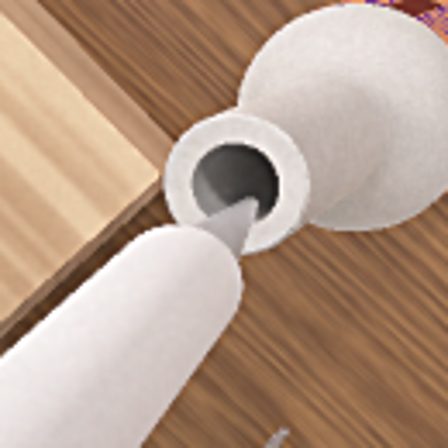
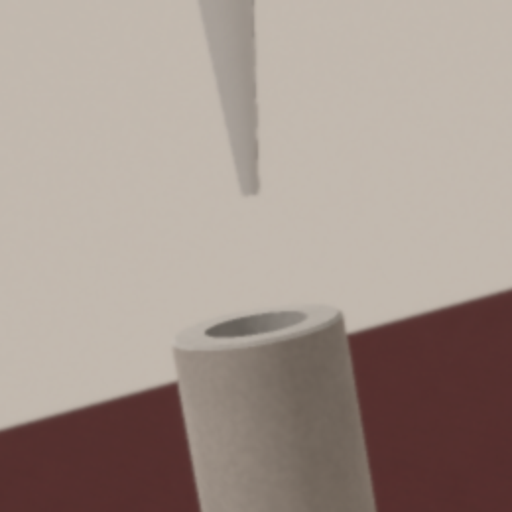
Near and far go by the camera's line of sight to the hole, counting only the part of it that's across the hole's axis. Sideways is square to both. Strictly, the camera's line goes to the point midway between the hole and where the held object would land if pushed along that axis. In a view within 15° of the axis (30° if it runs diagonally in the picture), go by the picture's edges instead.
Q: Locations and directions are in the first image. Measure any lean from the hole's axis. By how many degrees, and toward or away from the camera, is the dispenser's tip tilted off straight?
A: 6.9 degrees, away from the camera.
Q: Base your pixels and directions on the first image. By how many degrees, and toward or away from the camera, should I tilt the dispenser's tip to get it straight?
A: 6.9 degrees, toward the camera.
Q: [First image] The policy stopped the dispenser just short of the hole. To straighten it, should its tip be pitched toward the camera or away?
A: Its tip should be pitched toward the camera.
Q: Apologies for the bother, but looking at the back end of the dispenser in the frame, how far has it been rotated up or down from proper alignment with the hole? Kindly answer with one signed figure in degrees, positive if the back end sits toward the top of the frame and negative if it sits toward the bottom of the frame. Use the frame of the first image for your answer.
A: -4.4°
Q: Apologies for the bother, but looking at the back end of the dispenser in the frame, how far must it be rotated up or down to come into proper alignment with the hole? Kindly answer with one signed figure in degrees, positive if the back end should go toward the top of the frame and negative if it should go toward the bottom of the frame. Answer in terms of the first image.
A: +4.4°
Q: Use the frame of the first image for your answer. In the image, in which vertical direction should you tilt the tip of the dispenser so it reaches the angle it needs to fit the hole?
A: Down
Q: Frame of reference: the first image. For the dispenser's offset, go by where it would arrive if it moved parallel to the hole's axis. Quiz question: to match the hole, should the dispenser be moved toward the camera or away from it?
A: Away from it
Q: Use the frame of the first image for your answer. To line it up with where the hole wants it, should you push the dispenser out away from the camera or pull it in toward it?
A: Push out
